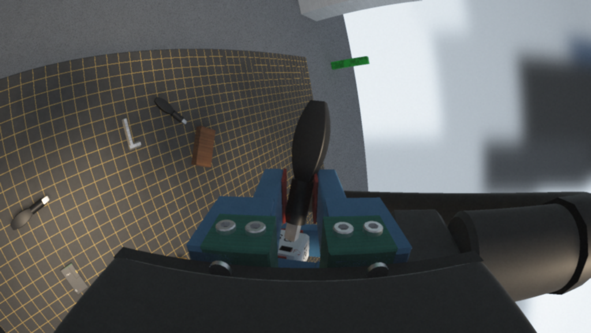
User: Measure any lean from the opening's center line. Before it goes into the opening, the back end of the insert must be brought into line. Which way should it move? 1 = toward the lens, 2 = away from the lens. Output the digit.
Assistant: 1

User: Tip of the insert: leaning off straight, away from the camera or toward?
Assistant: Toward

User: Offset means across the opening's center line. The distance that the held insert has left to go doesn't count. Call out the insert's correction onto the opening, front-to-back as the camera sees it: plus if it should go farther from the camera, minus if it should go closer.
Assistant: +11 mm

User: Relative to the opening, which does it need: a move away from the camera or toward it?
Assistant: away

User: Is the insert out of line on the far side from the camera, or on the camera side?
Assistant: On the camera side, 11 mm.

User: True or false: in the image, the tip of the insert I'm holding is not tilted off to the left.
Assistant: False

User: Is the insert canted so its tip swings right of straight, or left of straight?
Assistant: Left

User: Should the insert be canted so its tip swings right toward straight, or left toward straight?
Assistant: Right

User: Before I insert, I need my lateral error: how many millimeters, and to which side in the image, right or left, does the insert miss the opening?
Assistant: 3 mm, right

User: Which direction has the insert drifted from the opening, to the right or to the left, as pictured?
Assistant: It has drifted to the right.

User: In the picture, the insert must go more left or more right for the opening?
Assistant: More left
